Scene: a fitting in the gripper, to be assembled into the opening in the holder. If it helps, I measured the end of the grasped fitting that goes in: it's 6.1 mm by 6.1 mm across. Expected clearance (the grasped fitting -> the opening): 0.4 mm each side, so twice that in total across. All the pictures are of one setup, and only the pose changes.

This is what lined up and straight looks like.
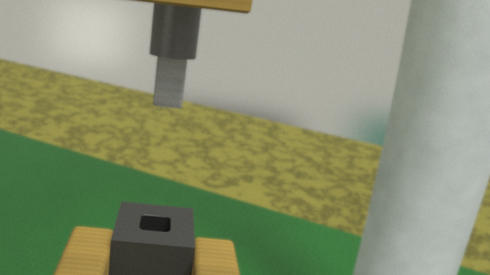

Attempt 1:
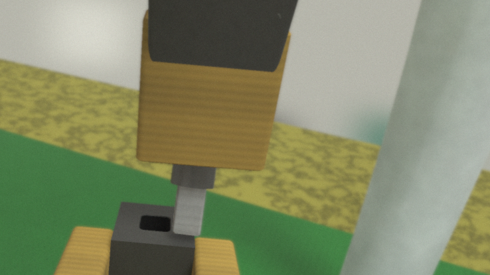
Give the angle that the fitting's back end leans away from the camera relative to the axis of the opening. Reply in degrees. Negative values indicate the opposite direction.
16
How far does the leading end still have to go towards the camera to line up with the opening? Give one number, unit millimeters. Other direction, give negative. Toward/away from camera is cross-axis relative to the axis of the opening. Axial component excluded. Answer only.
-5.1
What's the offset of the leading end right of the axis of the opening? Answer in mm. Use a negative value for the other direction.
7.1
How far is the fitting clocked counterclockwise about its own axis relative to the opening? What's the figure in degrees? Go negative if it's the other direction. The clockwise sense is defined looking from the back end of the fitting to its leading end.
0

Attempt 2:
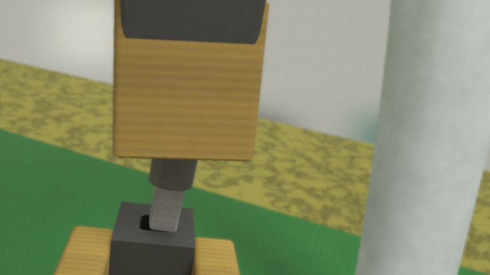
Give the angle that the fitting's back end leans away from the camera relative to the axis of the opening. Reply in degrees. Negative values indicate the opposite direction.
-2
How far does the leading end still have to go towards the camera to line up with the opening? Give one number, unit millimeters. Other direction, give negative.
-4.3
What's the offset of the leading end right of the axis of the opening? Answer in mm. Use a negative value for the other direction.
1.7
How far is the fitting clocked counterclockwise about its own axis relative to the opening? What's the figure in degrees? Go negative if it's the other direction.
3

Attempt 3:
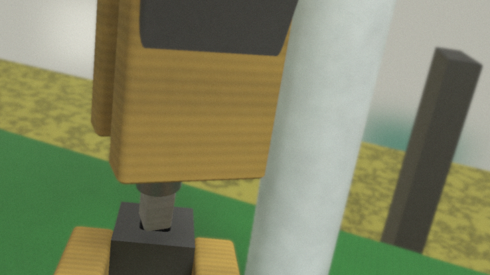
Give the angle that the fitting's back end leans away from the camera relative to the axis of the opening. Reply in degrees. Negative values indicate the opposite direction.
-15
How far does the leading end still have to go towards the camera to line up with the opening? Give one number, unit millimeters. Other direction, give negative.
-4.8
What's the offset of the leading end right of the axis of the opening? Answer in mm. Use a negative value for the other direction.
-0.2
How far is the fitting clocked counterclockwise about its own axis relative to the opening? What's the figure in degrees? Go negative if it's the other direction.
19

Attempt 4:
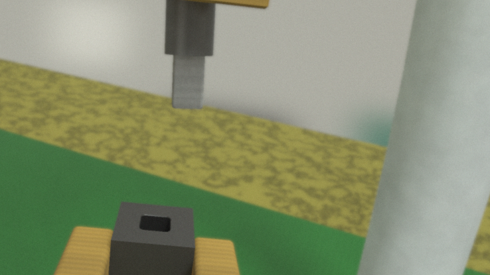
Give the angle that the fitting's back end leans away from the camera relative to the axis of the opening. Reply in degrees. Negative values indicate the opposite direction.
5
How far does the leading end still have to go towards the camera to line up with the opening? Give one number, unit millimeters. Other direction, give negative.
-5.5
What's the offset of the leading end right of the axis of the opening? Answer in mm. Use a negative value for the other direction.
4.0
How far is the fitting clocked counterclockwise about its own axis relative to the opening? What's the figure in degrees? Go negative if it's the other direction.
2

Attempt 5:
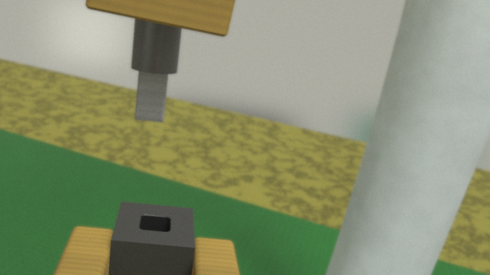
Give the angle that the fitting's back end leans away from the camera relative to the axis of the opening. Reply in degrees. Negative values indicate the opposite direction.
0
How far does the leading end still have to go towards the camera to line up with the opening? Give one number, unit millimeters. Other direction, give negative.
-0.1
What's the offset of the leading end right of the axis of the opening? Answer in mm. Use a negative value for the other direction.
-3.6
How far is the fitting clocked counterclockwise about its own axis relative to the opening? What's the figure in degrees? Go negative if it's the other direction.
0

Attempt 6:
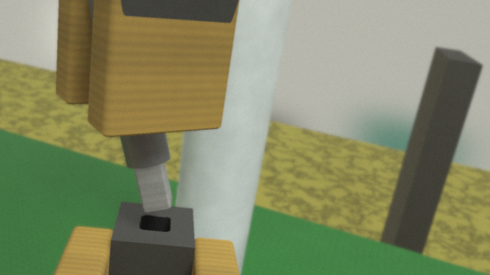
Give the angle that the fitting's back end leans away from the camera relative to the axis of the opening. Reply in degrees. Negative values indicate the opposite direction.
3
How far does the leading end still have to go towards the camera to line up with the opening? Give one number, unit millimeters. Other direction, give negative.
-3.7
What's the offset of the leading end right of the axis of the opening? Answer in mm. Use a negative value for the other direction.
0.3
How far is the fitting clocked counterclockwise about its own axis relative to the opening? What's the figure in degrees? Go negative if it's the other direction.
-1
